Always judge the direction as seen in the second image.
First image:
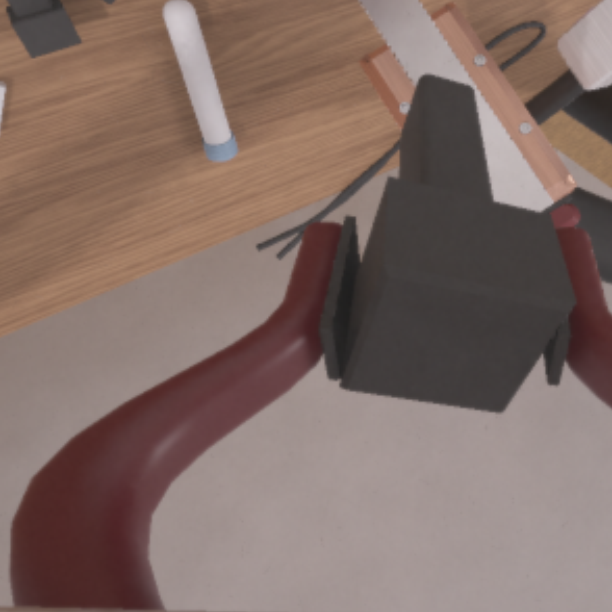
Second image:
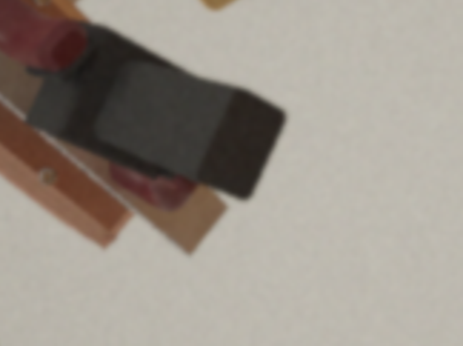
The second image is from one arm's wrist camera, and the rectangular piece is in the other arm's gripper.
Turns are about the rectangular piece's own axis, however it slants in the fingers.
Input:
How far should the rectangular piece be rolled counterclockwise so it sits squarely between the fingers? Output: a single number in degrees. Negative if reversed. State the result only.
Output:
-17

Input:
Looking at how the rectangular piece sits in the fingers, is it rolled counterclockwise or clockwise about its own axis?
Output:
Counterclockwise
